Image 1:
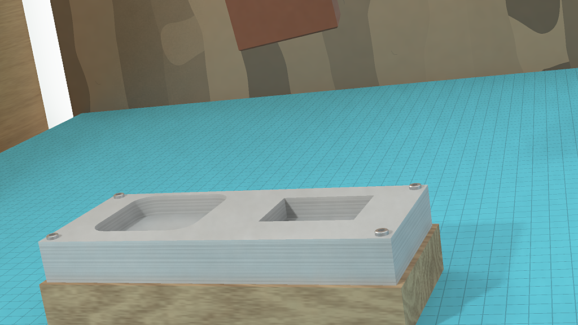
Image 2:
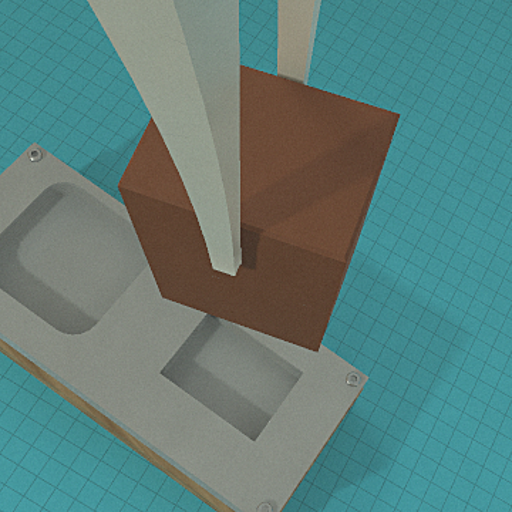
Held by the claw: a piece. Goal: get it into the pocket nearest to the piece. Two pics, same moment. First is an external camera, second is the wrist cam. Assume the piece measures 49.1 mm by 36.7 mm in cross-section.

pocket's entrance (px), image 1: (317, 208)
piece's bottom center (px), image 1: (291, 33)
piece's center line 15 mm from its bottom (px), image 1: (284, 3)
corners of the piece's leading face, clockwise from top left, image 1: (250, 38), (339, 16), (336, 28), (240, 51)
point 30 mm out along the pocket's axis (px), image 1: (309, 151)
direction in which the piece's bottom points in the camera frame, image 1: [0.25, 0.93, 0.28]
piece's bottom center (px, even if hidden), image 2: (260, 272)
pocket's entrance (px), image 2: (232, 372)
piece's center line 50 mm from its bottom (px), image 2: (261, 181)
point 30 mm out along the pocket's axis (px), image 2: (238, 352)
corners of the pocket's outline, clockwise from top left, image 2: (211, 307), (303, 372), (254, 441), (159, 372)
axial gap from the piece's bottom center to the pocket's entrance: 89 mm
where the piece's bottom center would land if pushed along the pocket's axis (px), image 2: (235, 356)
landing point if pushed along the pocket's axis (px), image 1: (315, 204)
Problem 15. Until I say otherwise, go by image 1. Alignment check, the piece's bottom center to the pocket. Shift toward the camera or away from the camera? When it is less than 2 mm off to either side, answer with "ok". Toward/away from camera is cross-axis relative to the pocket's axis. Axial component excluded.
toward
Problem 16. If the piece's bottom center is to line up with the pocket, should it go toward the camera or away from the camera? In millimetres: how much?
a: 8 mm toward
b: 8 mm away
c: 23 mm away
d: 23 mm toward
a
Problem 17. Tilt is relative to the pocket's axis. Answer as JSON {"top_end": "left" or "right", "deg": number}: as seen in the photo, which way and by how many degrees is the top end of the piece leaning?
{"top_end": "left", "deg": 6}
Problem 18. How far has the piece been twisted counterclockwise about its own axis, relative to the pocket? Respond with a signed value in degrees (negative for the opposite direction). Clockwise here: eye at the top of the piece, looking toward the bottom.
15
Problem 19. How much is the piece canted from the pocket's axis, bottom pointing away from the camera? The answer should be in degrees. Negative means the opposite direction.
2
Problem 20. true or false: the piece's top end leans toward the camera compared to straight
true
